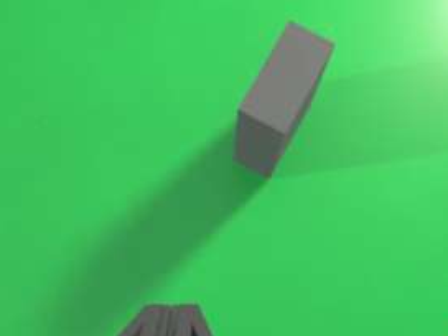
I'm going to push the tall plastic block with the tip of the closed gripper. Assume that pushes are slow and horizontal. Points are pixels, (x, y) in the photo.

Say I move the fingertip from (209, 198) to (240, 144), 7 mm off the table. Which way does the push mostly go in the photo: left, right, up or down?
up

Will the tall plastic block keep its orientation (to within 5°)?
No.
